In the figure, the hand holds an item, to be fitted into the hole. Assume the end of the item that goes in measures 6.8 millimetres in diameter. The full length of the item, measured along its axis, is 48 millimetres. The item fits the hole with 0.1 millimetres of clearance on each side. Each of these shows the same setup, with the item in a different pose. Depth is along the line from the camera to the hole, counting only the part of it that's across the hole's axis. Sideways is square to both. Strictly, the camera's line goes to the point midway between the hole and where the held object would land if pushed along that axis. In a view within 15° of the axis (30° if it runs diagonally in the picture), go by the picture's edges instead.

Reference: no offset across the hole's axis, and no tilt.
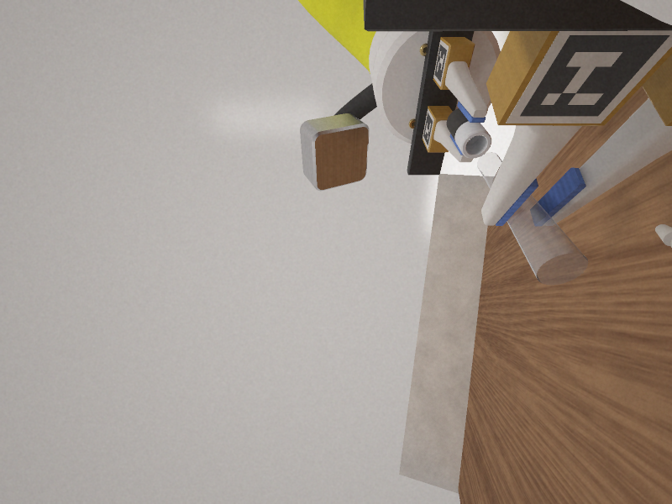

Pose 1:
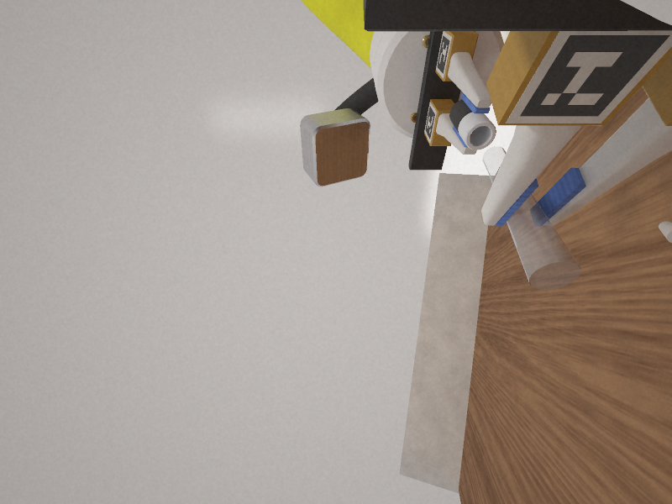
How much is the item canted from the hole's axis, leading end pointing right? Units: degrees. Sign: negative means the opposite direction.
5.0

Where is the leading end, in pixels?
x=493, y=155

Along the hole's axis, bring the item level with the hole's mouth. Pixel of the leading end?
x=481, y=139

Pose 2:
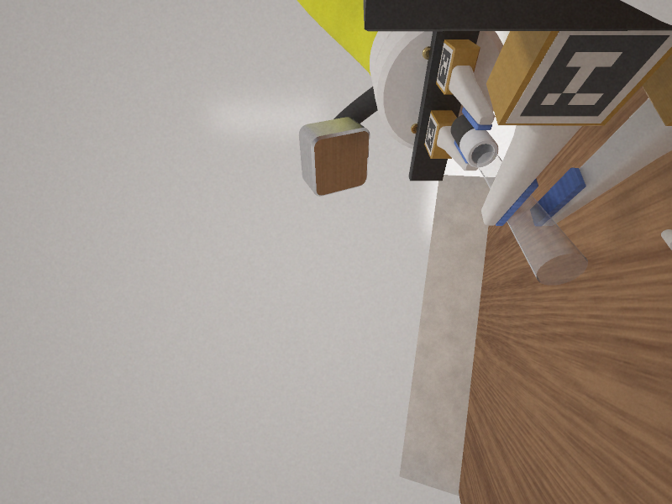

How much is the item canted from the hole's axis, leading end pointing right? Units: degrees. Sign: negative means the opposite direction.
0.2

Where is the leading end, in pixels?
x=487, y=161

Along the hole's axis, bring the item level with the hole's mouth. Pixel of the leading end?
x=482, y=154
